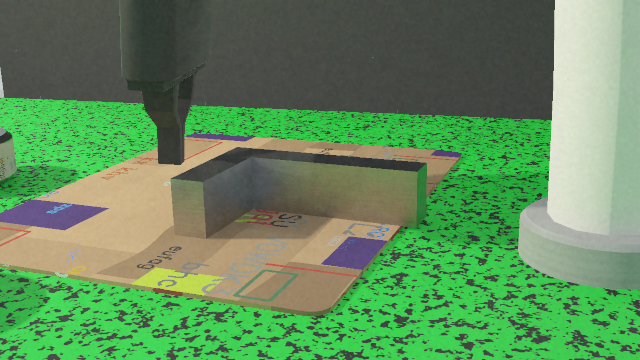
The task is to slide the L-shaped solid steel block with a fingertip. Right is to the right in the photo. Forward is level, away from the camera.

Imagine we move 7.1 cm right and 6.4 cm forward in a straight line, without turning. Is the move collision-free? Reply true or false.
false
